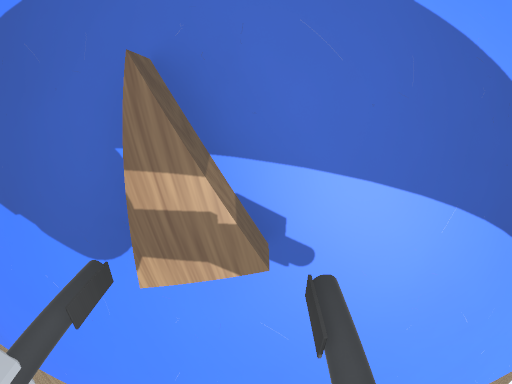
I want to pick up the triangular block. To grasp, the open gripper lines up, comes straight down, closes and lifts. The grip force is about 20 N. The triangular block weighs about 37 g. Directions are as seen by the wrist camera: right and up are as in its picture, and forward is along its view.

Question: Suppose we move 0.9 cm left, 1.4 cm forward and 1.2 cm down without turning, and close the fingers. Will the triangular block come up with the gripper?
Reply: No

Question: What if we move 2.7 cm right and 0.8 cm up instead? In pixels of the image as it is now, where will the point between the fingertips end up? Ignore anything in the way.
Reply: (262, 265)

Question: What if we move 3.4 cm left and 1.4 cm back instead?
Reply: (115, 286)
